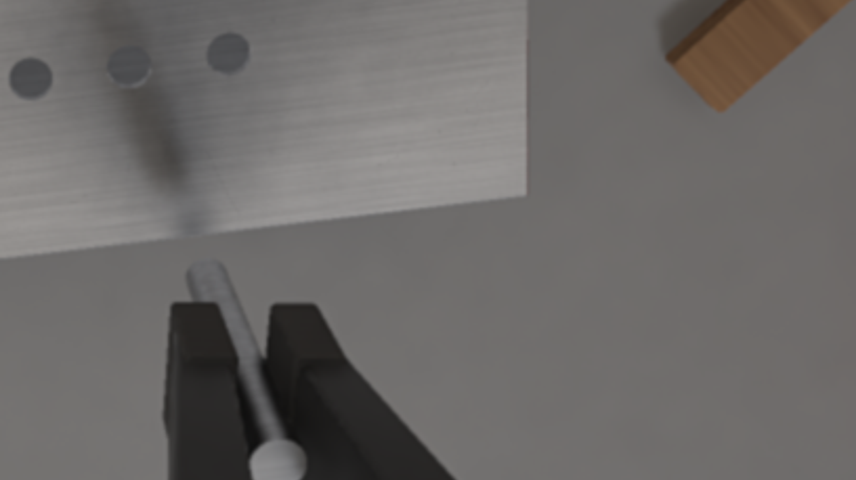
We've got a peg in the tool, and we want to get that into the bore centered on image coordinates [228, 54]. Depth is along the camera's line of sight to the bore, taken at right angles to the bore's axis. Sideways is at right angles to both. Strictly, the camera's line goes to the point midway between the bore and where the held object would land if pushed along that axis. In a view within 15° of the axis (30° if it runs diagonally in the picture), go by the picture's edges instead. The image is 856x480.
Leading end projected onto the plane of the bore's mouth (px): (199, 255)
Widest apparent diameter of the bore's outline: 45 px
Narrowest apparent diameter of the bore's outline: 42 px
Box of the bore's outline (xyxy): [206, 32, 251, 76]
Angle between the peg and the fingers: 0°
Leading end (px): (206, 277)
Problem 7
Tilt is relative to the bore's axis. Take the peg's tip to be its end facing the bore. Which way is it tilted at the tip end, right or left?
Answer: left
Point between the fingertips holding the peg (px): (239, 363)
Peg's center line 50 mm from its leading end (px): (261, 420)
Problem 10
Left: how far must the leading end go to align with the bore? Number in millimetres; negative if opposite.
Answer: -16.9
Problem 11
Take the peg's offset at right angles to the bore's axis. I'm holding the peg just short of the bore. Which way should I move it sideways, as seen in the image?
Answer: Right.
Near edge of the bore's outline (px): (221, 34)
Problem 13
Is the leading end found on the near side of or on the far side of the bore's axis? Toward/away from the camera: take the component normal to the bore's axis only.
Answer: Far side
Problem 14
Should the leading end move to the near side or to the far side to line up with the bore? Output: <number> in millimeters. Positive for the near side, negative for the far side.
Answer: 32.2
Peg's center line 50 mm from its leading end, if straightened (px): (252, 430)
